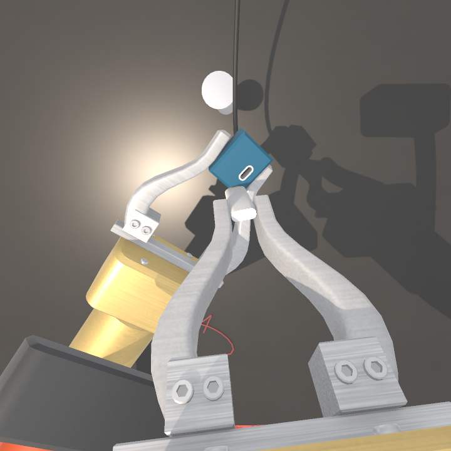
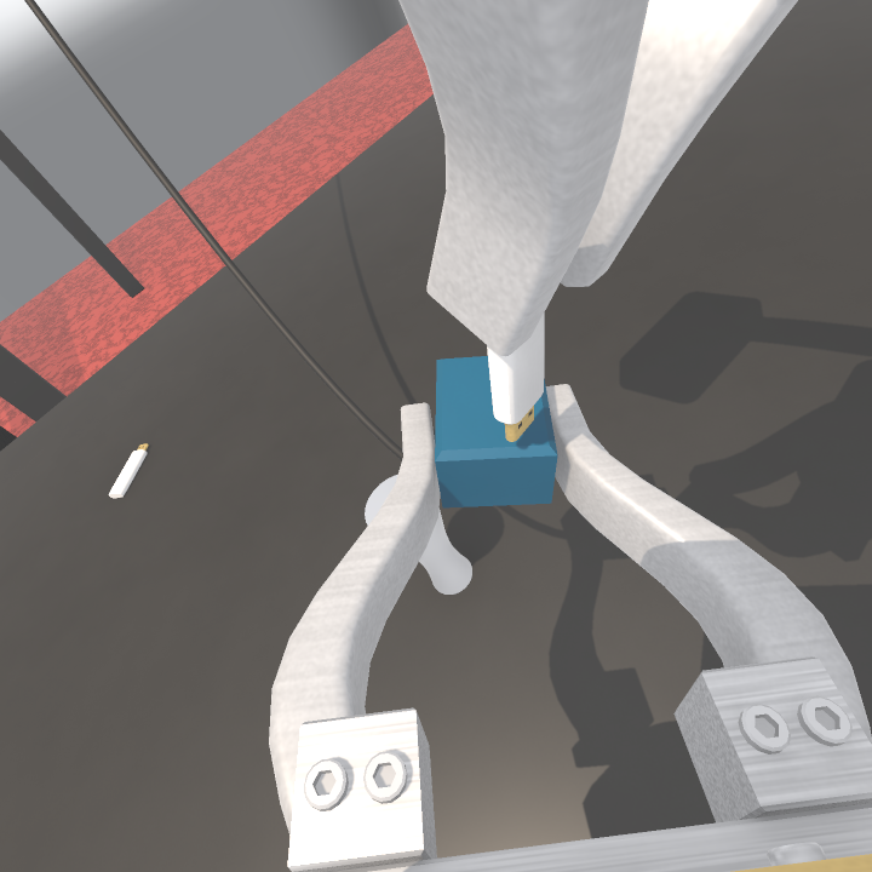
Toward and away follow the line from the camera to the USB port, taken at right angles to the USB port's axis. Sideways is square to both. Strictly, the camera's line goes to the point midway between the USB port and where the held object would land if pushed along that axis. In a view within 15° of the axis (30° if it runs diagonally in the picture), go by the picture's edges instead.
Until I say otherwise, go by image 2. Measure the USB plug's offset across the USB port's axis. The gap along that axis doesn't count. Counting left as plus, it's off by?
-1.3 mm
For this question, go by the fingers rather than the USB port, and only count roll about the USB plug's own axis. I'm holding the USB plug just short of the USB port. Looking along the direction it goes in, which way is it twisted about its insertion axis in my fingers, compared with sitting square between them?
Counterclockwise
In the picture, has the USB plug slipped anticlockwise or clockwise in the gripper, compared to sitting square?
anticlockwise
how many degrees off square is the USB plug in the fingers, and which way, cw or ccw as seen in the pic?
5° ccw
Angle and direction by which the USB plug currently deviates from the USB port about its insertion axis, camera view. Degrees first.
37° clockwise
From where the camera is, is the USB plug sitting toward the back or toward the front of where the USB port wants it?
front
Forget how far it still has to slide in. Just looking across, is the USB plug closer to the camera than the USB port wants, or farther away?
closer
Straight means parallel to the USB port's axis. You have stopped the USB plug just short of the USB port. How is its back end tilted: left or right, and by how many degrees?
Left, 3°
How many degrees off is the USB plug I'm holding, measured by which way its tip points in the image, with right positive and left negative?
3°
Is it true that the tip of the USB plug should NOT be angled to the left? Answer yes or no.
no
